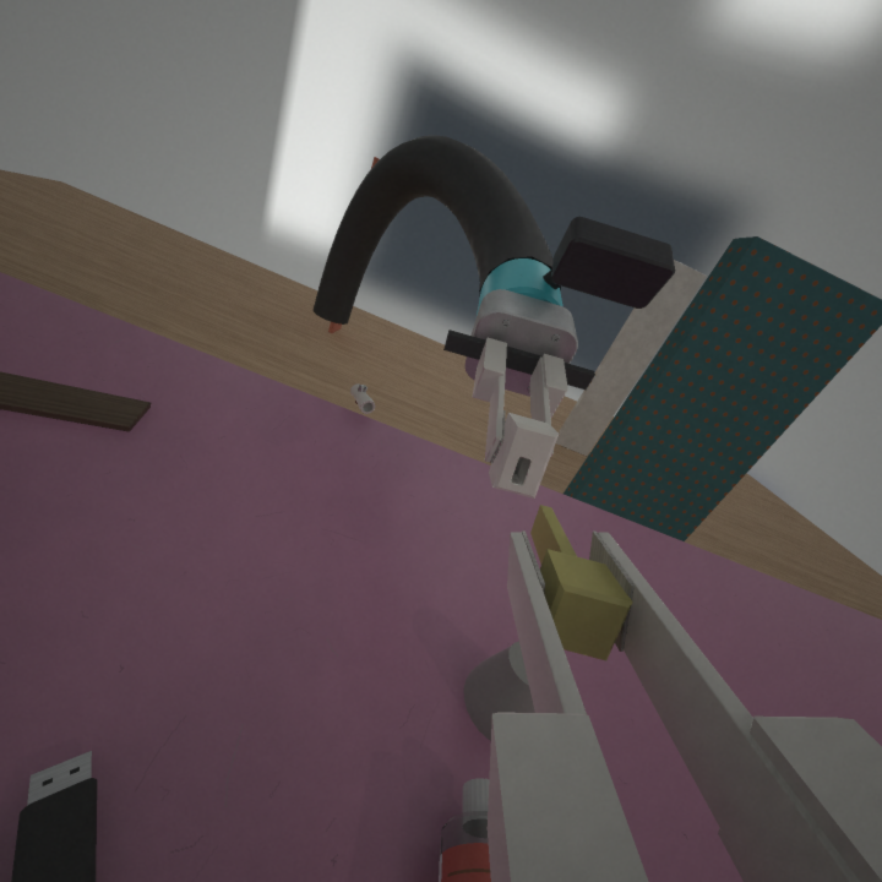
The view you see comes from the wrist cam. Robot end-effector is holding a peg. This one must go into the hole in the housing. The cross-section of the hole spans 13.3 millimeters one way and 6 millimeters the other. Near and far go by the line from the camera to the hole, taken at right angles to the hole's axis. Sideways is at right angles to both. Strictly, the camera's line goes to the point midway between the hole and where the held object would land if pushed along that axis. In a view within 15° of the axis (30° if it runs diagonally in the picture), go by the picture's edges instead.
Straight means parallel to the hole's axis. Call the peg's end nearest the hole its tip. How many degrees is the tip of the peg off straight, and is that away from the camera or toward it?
3°, away from the camera

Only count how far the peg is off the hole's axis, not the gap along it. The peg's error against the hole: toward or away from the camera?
Away

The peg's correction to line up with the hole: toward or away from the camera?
Toward

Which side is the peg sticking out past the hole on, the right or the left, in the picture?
left

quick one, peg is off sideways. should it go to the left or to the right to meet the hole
to the right

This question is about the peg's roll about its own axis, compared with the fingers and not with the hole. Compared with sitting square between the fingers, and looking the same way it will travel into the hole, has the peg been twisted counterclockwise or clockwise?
clockwise

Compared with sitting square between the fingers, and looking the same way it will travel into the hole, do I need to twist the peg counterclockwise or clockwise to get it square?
counterclockwise
